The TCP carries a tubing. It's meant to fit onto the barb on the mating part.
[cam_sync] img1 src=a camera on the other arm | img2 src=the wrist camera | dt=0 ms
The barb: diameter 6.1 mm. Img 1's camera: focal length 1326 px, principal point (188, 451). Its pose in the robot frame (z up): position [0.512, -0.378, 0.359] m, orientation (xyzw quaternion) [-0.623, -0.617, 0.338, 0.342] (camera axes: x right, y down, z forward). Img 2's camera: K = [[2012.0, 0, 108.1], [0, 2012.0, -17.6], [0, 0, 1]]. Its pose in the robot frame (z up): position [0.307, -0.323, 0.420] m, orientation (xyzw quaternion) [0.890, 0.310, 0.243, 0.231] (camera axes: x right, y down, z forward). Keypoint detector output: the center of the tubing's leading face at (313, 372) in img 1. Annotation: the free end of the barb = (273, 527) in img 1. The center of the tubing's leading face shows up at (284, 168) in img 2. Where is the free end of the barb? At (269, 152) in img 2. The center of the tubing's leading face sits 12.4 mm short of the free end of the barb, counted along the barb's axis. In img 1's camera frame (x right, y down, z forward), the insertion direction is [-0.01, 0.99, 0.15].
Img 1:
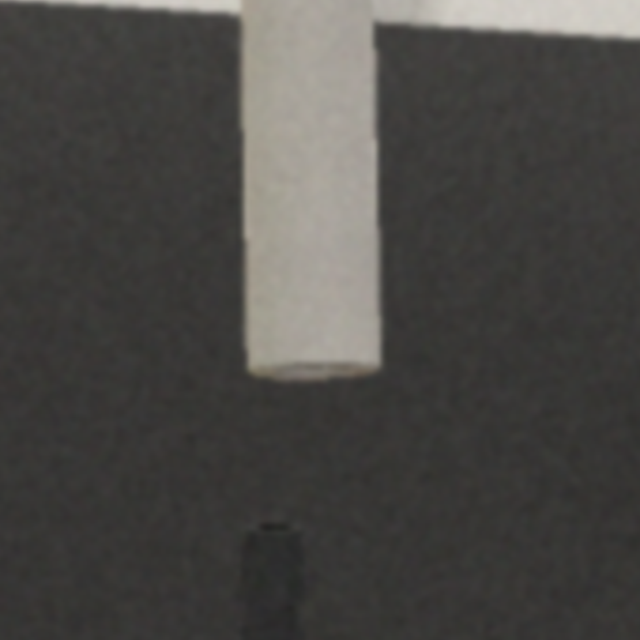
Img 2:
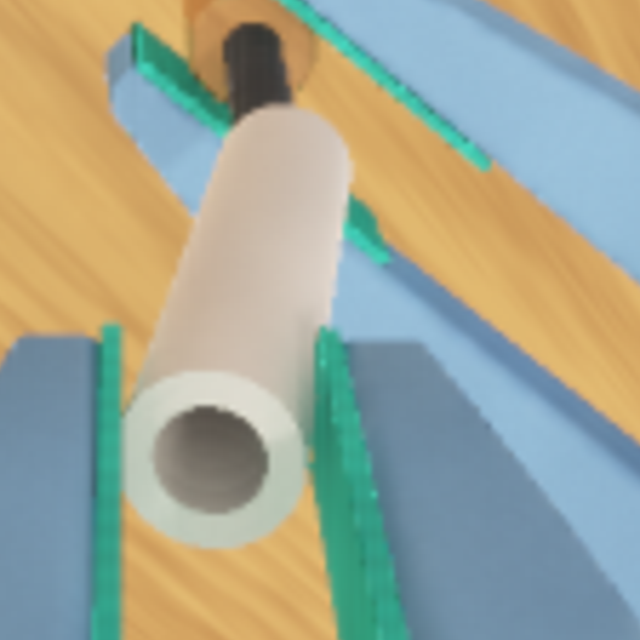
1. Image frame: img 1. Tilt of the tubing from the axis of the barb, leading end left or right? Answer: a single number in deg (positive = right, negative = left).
2.2

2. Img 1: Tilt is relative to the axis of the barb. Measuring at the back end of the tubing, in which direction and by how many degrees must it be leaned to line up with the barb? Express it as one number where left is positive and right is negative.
-2.2°
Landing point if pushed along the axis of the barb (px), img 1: (310, 520)
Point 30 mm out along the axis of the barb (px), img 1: (279, 149)
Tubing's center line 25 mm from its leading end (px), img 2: (256, 279)
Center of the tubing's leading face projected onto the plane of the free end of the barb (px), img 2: (273, 108)
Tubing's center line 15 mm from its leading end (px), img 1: (310, 190)
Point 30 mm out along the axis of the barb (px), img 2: (297, 319)

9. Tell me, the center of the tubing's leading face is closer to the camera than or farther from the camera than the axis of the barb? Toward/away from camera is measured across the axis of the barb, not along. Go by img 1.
Farther

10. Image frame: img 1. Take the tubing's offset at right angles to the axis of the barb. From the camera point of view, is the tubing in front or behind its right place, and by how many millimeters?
Behind, 2.9 mm
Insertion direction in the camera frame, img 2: [0.01, -0.33, 0.94]

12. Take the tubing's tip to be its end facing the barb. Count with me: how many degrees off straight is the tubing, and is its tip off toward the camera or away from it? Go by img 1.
10.7 degrees, toward the camera.

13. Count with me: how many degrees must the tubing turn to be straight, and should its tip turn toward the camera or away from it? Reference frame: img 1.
10.7 degrees, away from the camera.
